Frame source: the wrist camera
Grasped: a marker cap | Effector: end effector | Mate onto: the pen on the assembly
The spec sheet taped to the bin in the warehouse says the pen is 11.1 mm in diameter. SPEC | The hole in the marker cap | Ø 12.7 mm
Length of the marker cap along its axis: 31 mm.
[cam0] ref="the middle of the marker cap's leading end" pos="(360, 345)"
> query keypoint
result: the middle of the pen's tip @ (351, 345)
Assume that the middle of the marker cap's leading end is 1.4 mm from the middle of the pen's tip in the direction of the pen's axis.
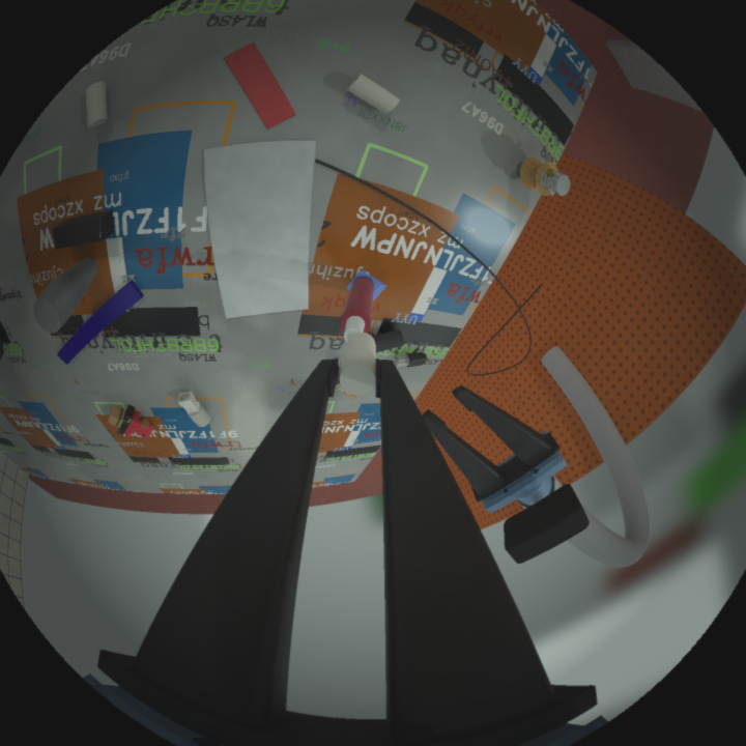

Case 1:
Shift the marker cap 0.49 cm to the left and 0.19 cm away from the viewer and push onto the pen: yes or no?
Yes. It's already straight, so go ahead.
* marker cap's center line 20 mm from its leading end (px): (358, 365)
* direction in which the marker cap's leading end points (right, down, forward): [0.00, -0.55, 0.84]
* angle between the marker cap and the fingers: 0°
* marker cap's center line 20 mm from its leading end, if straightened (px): (357, 366)
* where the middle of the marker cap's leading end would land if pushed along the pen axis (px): (361, 343)
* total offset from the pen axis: 0.52 cm
